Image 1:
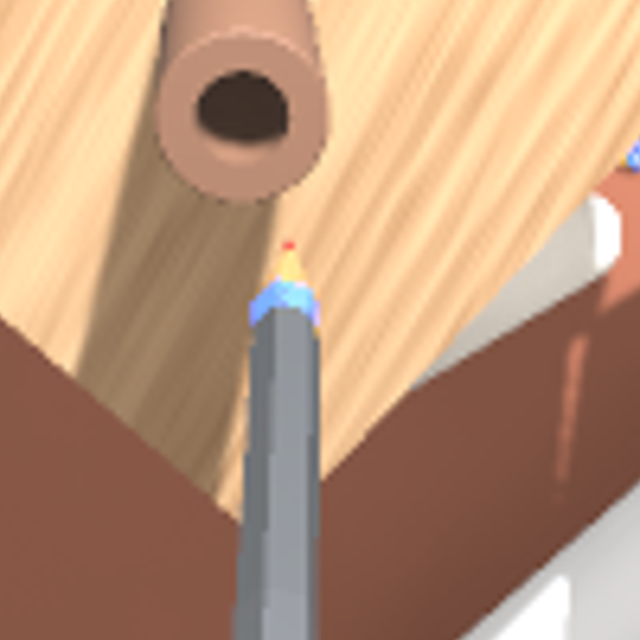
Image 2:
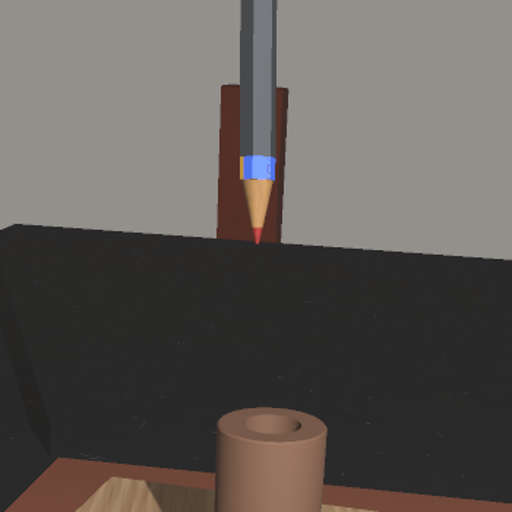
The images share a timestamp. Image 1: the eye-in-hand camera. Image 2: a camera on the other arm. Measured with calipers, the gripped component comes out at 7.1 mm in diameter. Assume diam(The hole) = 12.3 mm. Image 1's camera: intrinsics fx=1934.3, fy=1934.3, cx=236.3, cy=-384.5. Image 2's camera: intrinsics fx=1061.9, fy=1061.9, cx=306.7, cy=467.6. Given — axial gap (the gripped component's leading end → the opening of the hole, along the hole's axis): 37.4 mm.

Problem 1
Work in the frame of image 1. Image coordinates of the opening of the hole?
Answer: (242,117)

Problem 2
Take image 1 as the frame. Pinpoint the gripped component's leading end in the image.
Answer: (289,243)

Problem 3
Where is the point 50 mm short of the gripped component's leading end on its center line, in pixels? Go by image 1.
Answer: (277,573)

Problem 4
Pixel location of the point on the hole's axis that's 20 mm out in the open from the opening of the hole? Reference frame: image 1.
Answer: (244,173)

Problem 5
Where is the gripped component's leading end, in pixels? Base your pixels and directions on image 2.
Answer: (257,243)

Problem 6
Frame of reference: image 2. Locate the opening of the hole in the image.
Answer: (272,424)

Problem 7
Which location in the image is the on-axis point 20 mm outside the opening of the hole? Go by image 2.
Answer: (276,330)

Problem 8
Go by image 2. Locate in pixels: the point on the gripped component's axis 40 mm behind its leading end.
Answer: (258,26)

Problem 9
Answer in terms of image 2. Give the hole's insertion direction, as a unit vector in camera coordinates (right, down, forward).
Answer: [-0.06, 0.93, 0.36]

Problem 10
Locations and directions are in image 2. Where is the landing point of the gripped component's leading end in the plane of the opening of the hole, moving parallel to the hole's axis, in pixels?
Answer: (249,424)

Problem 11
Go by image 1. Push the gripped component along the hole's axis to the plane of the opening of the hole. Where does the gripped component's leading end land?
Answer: (277,129)

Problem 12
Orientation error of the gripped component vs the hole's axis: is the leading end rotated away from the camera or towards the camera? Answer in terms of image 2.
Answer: towards

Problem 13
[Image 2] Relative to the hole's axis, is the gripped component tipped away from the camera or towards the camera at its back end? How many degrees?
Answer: away, 11 degrees

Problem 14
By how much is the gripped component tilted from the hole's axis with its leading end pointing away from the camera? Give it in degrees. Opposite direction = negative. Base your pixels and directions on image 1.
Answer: -10

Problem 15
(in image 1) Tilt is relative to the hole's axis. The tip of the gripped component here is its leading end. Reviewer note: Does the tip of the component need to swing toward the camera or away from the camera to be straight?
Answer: The tip needs to swing 10° away from the camera.
